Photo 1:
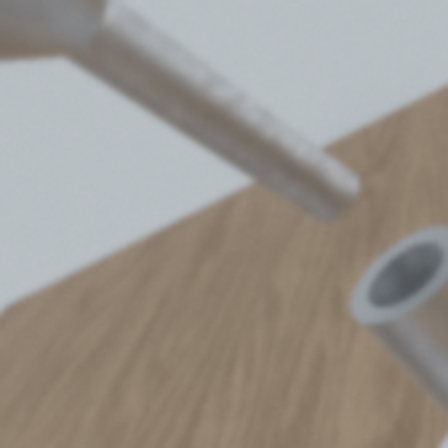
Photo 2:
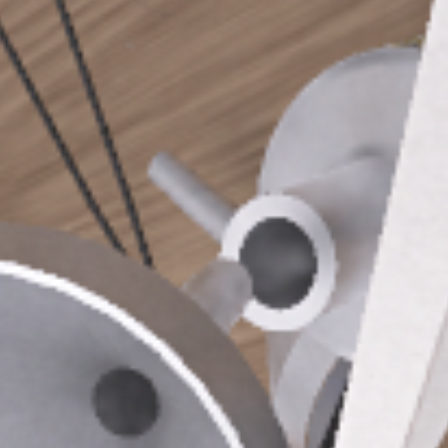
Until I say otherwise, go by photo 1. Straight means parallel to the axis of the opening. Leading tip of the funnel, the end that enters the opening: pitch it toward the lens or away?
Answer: Toward the lens

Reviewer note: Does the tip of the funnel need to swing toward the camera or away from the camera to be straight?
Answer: The tip needs to swing 9° toward the camera.

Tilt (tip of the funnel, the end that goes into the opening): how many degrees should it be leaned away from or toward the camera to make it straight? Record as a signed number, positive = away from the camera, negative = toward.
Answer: -9°

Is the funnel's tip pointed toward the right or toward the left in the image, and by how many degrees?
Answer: Toward the right, 11°

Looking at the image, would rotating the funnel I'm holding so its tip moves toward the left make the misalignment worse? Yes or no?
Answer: No

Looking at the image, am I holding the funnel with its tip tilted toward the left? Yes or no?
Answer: No
